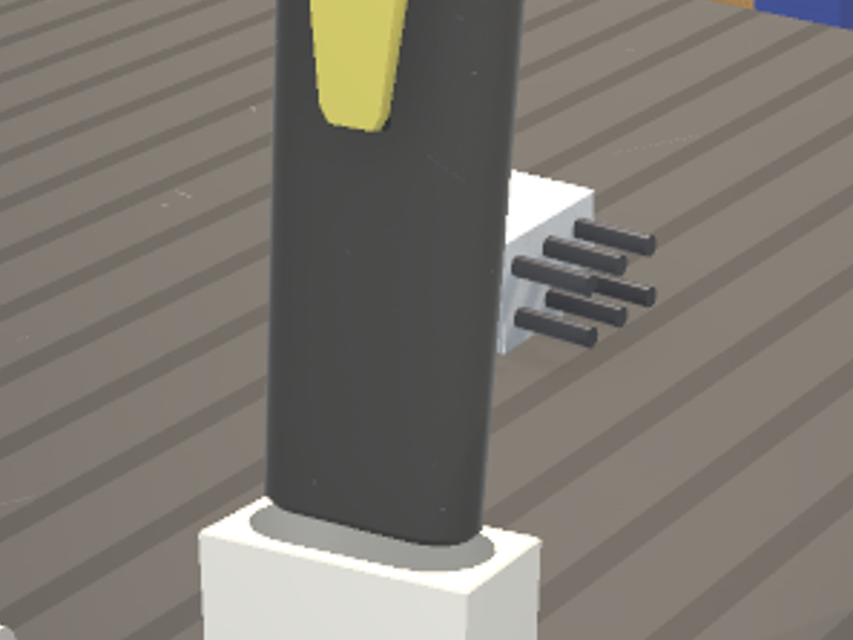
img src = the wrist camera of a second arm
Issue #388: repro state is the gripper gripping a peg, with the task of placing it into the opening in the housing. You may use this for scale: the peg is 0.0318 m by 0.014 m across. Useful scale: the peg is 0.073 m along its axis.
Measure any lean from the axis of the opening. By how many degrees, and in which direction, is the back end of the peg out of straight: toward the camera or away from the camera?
2.5°, away from the camera
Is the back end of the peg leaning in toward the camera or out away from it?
away
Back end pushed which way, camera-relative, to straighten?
Toward the camera.
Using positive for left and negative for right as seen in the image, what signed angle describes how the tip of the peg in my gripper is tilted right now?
3.1°
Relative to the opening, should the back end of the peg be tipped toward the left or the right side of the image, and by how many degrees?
Toward the left side, 3.1 degrees
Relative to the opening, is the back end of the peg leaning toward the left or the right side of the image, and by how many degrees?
Toward the right side, 3.1 degrees
